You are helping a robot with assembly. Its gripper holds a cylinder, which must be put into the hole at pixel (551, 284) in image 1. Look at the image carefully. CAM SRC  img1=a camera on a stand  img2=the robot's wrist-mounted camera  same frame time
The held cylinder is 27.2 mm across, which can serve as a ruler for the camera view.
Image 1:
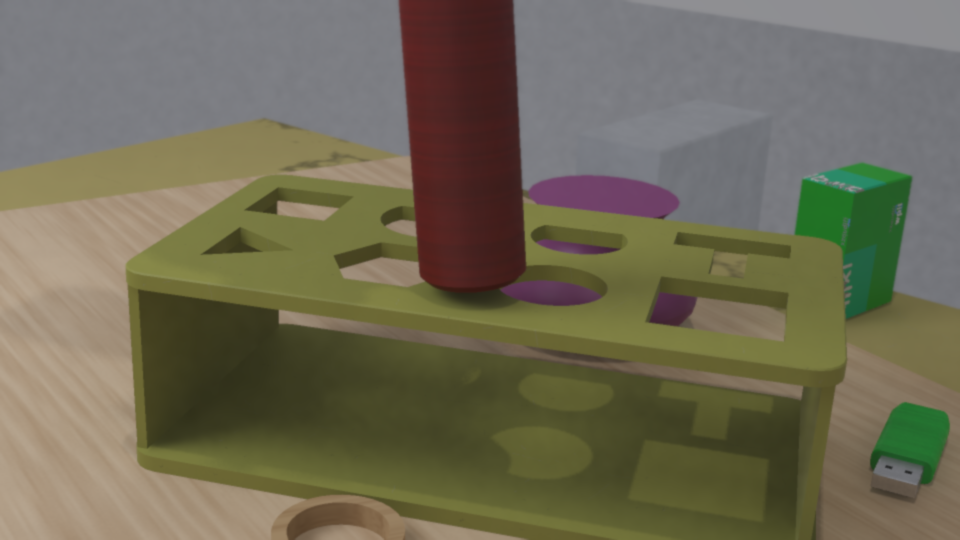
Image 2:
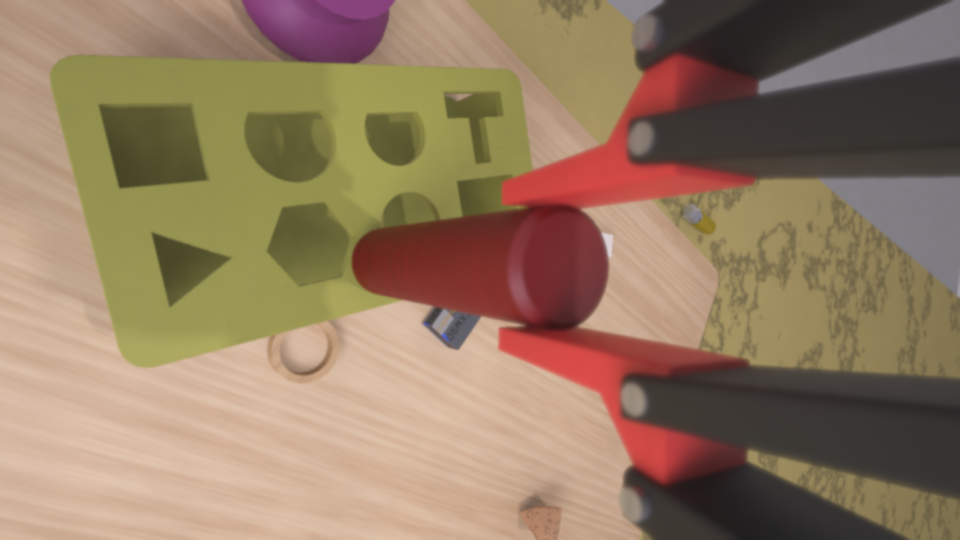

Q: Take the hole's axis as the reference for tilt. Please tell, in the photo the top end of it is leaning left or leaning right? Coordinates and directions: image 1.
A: left
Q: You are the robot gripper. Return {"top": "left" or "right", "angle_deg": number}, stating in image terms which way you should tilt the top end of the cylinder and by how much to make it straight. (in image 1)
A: {"top": "right", "angle_deg": 6}
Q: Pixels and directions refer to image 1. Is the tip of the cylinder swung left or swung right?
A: It's swung right.
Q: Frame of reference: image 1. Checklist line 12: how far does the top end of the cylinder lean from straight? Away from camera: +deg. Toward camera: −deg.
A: 2°
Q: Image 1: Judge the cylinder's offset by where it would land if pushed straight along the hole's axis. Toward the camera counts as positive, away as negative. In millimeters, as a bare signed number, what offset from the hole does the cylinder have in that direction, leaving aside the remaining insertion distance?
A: 8.0
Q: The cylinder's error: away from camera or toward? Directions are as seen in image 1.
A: Toward the camera.
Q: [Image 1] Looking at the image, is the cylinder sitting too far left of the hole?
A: Yes
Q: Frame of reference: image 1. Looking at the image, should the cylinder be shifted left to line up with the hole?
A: No
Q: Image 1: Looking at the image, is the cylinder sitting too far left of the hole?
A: Yes
